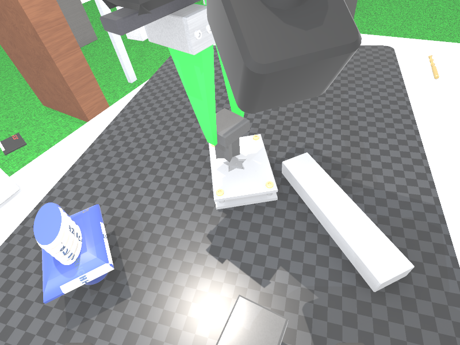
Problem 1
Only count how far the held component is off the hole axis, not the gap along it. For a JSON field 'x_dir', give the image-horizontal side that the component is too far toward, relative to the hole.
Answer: left
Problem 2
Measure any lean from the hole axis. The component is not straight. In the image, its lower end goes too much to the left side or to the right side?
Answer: left
